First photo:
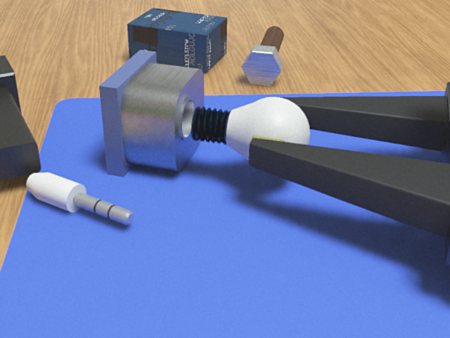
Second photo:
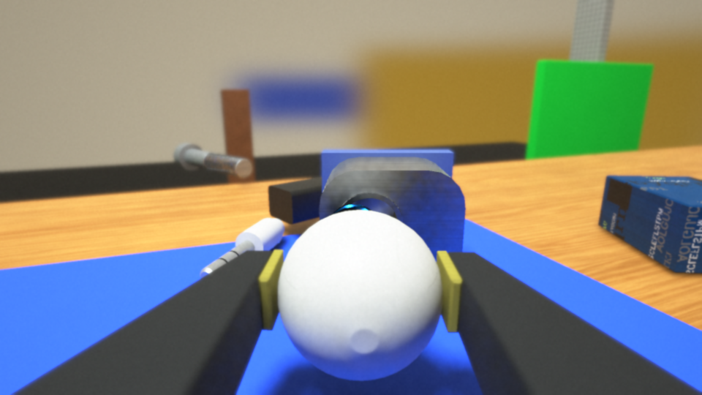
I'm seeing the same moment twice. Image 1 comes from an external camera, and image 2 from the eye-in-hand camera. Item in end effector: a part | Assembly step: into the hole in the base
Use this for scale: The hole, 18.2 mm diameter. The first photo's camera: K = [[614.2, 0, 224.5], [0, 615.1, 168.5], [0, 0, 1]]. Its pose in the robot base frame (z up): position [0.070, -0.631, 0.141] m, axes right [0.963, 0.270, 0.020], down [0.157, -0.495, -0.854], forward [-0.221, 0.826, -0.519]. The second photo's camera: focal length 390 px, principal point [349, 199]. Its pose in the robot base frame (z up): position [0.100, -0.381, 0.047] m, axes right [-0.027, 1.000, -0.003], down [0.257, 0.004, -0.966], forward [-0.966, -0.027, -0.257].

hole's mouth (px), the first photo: [188, 118]
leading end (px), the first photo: [195, 123]
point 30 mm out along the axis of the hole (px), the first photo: [248, 127]
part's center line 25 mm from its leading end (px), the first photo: [246, 130]
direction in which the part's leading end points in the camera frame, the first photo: [-0.97, -0.15, 0.17]
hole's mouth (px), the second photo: [369, 226]
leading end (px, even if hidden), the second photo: [353, 229]
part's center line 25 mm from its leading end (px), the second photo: [357, 265]
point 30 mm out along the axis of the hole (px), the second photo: [372, 266]
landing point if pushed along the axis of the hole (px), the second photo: [354, 224]
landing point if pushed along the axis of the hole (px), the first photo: [185, 121]

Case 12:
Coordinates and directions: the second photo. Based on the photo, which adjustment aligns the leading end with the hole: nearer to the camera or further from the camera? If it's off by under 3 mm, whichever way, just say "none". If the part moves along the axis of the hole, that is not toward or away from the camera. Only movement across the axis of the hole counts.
none

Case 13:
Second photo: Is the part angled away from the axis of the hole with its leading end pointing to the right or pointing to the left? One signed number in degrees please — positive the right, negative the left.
-3

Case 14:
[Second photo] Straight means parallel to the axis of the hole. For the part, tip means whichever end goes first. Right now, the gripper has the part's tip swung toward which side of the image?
Left

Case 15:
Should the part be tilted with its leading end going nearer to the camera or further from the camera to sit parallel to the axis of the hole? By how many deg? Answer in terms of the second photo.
1° further

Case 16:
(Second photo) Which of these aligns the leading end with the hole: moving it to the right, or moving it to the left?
right

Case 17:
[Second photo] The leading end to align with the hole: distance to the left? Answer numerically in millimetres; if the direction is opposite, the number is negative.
-4.8
